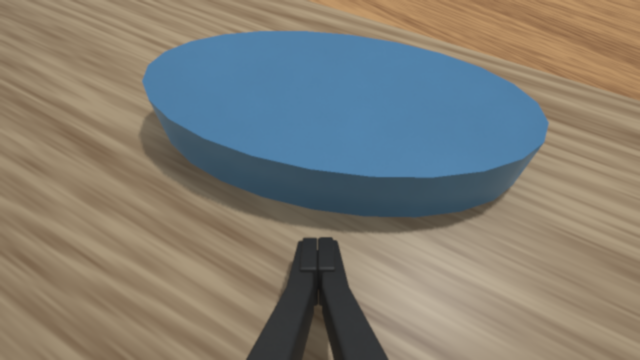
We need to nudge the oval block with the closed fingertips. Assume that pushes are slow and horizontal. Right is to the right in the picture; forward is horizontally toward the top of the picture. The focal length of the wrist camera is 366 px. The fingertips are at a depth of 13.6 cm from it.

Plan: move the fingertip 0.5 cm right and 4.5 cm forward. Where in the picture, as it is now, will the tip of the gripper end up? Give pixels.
(329, 160)

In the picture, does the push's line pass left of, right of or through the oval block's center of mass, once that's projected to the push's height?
Through it

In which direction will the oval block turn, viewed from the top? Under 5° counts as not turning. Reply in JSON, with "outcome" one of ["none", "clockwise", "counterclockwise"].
{"outcome": "none"}

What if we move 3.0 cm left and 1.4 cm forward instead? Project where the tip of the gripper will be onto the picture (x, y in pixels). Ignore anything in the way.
(242, 220)

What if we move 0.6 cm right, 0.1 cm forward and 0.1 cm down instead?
(332, 252)

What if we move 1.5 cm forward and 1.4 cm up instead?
(317, 200)

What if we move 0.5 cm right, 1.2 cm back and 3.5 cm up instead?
(333, 240)
